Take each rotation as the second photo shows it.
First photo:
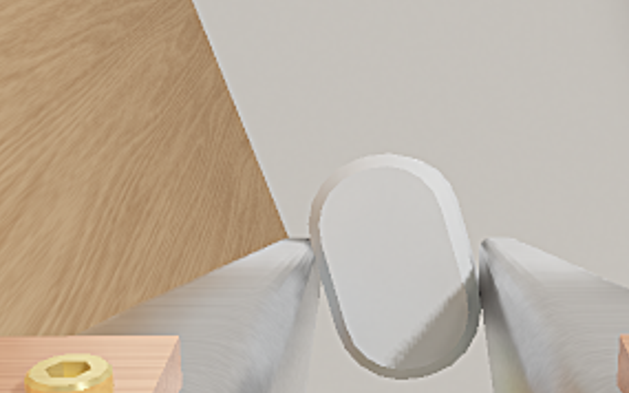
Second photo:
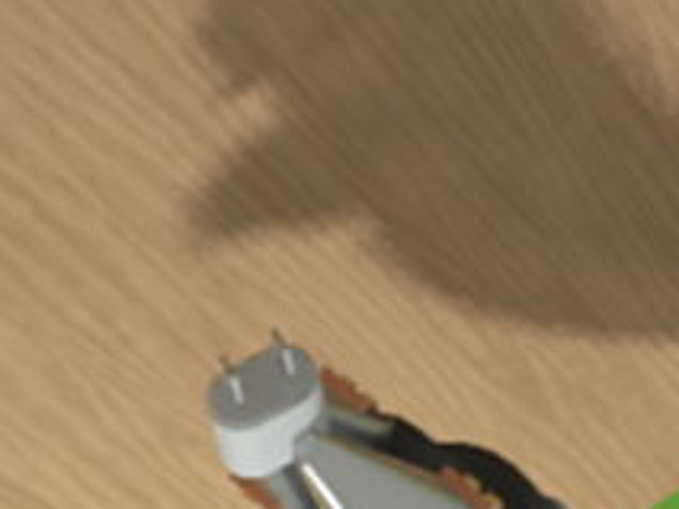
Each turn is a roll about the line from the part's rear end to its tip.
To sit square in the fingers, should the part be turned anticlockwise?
yes

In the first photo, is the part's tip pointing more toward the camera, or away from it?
away

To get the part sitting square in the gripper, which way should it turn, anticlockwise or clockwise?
anticlockwise
